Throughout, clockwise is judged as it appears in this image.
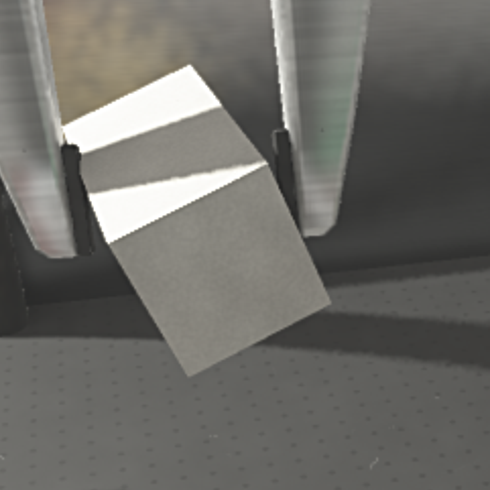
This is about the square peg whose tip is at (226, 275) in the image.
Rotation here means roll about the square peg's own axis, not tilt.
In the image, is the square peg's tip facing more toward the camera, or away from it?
toward

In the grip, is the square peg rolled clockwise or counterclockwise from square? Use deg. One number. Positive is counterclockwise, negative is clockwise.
+19
